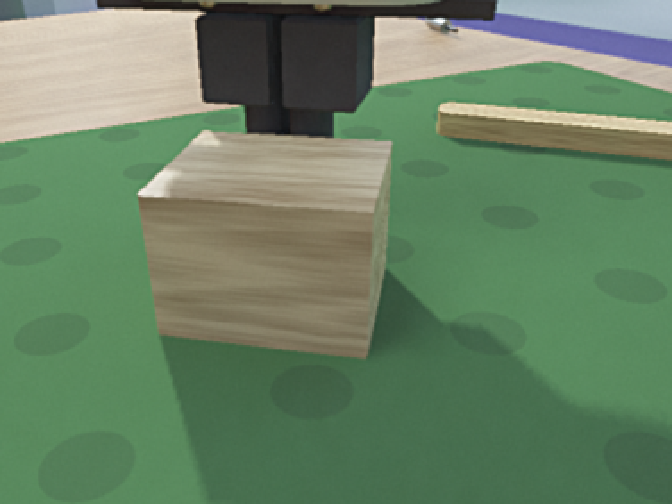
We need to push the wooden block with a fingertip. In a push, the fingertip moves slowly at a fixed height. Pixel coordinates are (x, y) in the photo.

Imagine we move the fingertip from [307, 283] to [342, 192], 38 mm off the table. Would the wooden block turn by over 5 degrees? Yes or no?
Yes
